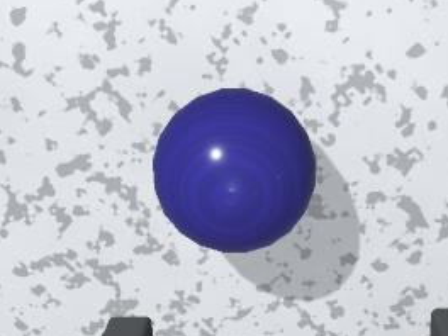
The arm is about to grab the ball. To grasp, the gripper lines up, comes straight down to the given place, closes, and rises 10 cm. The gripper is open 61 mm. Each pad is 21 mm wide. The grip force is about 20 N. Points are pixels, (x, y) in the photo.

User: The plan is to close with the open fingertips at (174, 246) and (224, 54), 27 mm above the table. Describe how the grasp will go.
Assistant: It's held firmly, and lifts cleanly.
